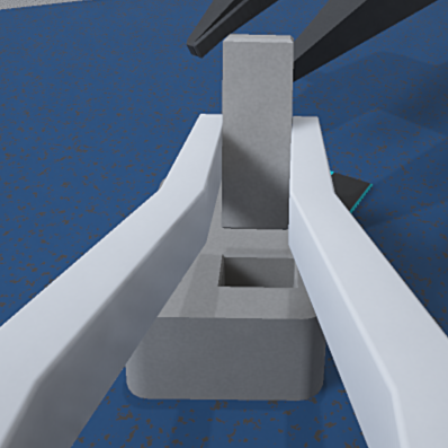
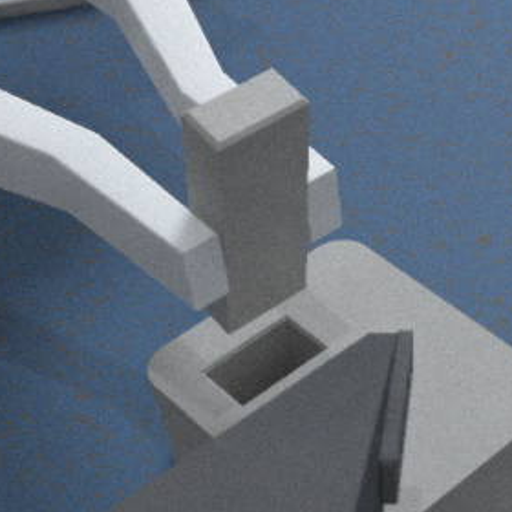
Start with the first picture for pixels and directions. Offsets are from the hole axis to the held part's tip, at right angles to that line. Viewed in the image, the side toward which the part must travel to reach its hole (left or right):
Right
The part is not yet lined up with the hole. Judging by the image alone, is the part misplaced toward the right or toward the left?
Toward the left
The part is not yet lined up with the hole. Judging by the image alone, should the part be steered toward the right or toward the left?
Toward the right
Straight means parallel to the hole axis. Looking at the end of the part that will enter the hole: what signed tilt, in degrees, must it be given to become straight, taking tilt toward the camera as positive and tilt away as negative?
-12.6°
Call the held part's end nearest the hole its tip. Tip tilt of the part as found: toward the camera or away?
As found, the tip is tilted 12.6° toward the camera.
